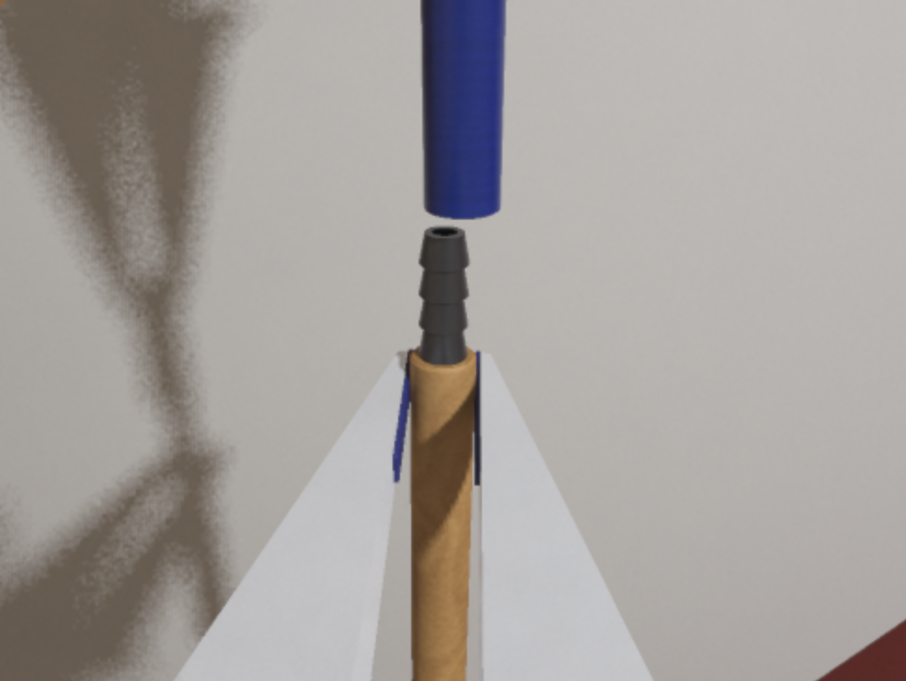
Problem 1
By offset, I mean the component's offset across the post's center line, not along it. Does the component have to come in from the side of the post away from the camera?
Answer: No

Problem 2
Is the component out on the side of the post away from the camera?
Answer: No

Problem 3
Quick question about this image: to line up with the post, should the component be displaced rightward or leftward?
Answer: It should be displaced leftward.
